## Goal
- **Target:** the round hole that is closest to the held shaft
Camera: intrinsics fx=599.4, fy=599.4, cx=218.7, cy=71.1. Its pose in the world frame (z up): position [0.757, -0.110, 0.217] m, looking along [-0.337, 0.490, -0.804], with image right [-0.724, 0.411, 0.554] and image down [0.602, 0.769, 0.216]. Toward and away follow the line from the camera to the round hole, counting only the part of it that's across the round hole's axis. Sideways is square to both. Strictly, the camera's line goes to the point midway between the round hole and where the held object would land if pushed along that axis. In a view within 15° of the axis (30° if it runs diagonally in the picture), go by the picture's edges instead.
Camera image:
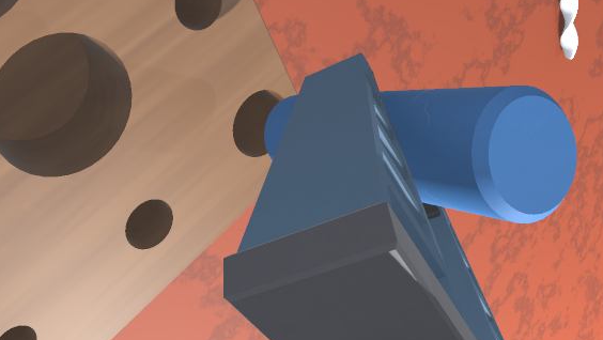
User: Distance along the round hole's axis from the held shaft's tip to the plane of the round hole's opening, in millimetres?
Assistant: 26.4 mm
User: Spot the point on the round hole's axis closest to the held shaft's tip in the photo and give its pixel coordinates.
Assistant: (313, 148)
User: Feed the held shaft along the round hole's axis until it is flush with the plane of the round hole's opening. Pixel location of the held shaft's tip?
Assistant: (245, 110)
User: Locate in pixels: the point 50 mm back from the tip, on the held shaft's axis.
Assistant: (404, 143)
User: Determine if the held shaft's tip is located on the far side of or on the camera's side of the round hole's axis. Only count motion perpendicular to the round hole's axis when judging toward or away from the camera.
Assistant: Camera's side
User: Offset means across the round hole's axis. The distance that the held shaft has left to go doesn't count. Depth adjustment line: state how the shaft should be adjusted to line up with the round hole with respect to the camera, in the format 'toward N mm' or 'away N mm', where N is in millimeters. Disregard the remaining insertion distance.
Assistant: away 8.9 mm
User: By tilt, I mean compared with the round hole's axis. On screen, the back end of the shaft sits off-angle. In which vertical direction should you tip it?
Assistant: Down
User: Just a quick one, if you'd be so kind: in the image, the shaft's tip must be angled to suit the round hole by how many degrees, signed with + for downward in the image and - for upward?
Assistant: -9°
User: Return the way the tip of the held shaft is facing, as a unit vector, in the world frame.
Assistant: [-0.02, 0.35, -0.94]
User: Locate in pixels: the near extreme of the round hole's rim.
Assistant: (236, 112)
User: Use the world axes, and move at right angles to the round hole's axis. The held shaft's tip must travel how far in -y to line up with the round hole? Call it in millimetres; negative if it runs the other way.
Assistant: -8.6
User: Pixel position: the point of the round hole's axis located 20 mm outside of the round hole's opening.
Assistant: (299, 141)
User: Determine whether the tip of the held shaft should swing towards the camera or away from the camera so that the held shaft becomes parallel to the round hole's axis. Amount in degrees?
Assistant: Towards, 19 deg
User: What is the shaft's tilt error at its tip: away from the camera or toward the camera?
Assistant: The tip is off by 19° away from the camera.
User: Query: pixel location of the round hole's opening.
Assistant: (261, 123)
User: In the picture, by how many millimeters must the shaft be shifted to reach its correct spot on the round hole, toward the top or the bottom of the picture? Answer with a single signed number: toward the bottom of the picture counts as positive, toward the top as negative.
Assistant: +1.8 mm
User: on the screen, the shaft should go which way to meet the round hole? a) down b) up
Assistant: a
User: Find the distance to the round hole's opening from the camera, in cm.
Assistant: 20.8 cm
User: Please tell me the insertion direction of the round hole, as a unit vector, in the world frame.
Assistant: [0.00, 0.00, -1.00]
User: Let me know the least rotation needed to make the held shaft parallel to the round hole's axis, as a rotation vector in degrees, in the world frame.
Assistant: [-21, -1, 0]
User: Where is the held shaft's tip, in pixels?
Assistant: (297, 134)
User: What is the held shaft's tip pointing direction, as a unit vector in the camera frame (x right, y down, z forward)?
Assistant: [-0.36, 0.06, 0.93]
